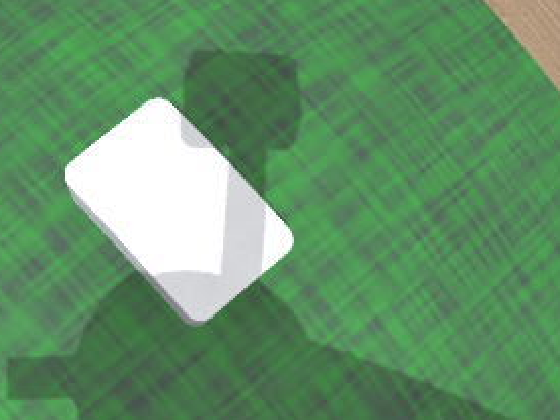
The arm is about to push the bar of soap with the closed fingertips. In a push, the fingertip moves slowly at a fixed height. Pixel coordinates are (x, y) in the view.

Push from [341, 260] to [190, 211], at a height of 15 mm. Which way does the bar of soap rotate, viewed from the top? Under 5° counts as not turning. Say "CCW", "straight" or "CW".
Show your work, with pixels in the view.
In the view, it goes mostly left.
The center of mass is at [177, 212].
The push's line passes through the center of mass.
Pushing left, through the center of mass, slides it with almost no turn.
Answer: straight
